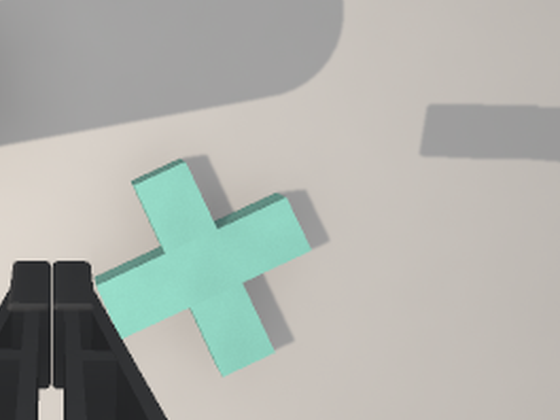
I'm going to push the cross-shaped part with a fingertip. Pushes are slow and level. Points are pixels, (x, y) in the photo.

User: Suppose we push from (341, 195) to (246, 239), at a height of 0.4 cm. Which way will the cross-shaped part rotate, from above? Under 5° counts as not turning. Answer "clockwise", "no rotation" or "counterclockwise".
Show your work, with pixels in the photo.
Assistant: In the photo, it goes mostly left.
The center of mass is at (200, 264).
The push's line passes through the center of mass.
Pushing left, through the center of mass, slides it with almost no turn.
Answer: no rotation
